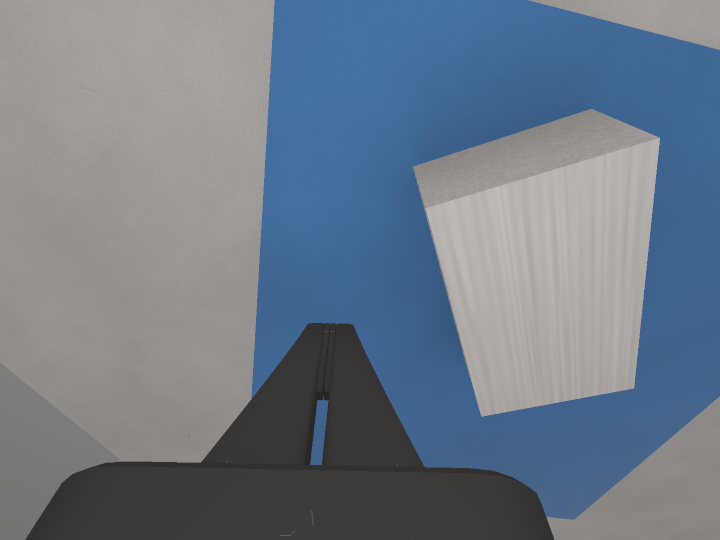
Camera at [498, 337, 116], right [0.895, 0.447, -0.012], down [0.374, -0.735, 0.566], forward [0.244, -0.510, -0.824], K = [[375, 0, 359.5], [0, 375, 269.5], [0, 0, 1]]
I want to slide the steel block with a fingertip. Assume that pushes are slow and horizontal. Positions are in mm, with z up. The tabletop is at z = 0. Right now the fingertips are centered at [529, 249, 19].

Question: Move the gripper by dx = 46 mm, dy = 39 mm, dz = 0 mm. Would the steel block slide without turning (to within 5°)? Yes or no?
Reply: Yes

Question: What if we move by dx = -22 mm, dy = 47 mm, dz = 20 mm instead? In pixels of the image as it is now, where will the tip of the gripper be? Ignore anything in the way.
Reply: [320, 223]

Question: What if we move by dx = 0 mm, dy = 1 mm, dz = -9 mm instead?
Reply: [333, 308]
